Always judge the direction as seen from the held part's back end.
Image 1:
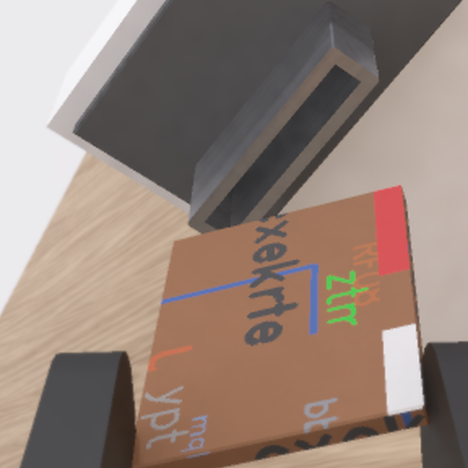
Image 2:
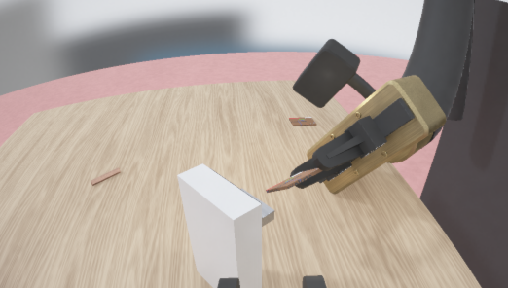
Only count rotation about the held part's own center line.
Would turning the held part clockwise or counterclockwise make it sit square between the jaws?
clockwise
